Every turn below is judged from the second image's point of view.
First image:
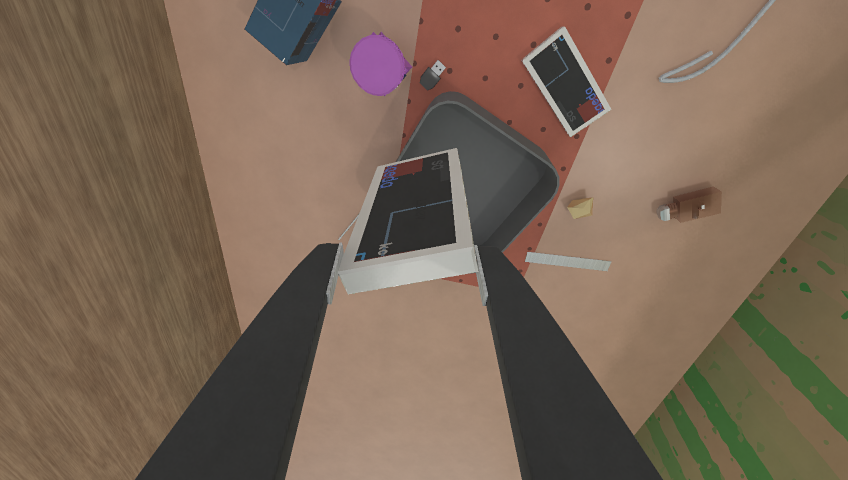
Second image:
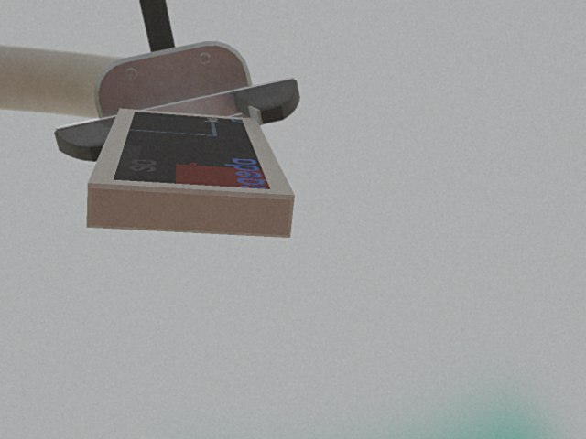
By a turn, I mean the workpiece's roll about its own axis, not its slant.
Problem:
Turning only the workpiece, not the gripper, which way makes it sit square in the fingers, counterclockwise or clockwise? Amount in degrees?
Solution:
16.2° counterclockwise
